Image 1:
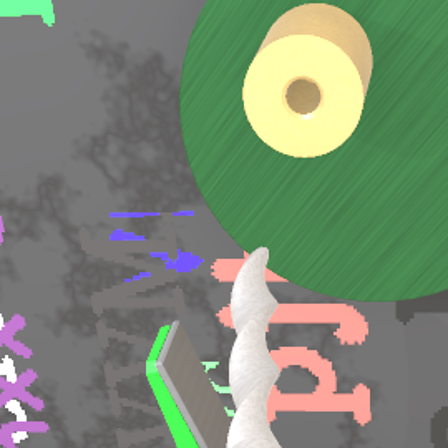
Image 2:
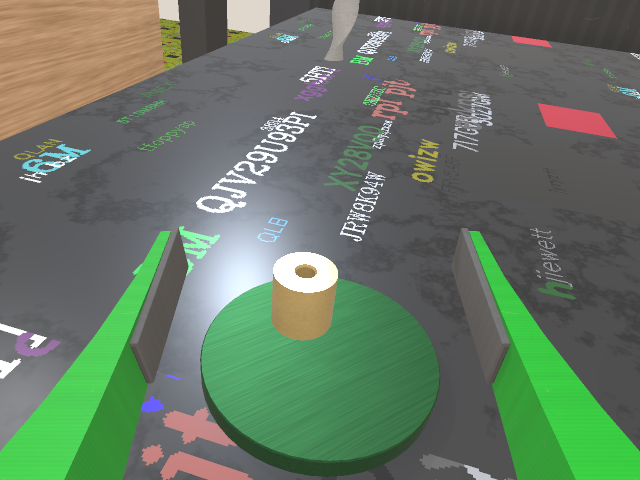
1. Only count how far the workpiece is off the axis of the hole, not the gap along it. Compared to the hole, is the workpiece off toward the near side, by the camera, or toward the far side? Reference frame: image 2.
Toward the near side, 0.8 mm.

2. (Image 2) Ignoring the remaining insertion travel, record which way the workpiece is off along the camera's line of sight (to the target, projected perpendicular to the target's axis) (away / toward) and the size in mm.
Toward, 0.8 mm

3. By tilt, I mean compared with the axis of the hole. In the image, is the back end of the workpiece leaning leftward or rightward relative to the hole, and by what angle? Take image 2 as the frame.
Rightward, 7°

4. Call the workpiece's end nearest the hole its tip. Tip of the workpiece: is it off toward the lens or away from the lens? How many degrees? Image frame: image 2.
Away from the lens, 6°

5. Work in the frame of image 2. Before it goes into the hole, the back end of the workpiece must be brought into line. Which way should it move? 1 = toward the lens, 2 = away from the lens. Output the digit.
2

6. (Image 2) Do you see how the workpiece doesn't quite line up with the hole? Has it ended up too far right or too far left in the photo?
It's ended up too far right.

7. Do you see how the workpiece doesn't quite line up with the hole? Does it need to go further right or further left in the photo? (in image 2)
It needs to go further left.
